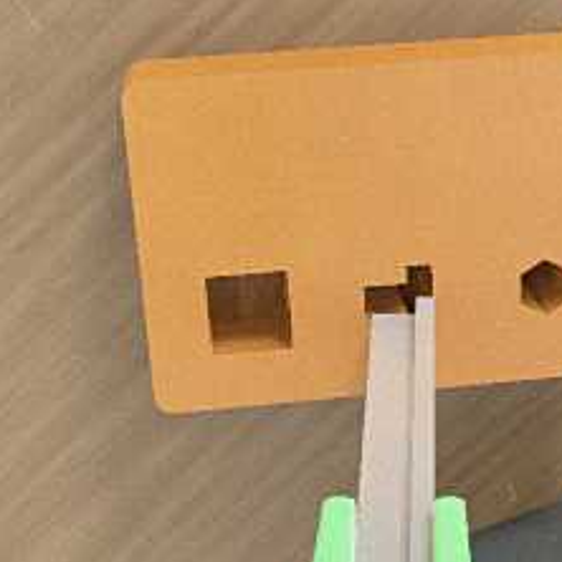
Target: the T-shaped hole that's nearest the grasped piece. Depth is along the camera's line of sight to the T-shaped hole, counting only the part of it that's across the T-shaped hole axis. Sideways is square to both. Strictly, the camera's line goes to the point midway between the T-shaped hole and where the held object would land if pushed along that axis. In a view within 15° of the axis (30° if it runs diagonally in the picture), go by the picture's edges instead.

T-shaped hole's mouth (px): (399, 300)
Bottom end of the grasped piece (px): (403, 323)
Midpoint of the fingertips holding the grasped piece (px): (394, 535)
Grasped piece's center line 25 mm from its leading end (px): (400, 409)
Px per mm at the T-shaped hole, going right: 6.7
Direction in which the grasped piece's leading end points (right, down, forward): [0.00, -0.48, 0.88]
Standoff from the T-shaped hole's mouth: 2 mm
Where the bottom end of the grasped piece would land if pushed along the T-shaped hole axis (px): (401, 319)

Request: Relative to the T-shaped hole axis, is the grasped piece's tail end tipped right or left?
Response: Left

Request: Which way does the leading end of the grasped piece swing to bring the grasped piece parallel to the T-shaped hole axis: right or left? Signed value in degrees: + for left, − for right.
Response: 11.2

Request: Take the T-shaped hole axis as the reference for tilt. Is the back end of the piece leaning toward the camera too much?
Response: No

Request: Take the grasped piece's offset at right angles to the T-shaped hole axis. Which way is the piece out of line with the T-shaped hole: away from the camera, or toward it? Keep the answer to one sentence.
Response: It is out of line away from the camera.

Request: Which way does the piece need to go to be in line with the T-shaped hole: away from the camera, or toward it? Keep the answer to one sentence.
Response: It needs to go toward the camera.
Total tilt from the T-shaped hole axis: 12.7 deg
